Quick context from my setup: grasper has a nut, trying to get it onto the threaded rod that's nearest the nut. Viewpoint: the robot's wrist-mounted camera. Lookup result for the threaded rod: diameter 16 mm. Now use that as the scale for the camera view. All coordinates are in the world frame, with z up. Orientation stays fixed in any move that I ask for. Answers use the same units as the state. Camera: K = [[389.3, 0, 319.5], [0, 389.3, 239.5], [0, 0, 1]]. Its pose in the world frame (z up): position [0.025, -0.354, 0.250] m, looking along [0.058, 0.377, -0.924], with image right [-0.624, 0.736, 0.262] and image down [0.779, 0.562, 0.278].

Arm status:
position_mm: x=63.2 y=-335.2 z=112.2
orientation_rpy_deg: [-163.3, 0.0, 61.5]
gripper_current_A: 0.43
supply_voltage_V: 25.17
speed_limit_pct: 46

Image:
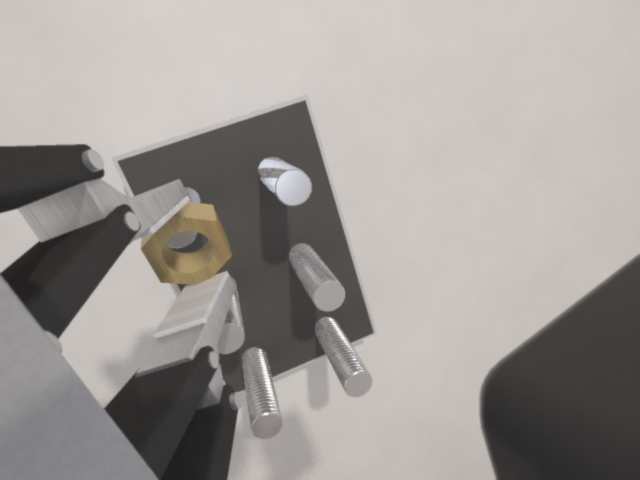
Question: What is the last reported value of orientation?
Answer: [-163.3, 0.0, 61.5]
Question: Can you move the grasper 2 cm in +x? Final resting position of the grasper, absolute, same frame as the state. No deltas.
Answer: x=83.2 y=-335.2 z=112.2
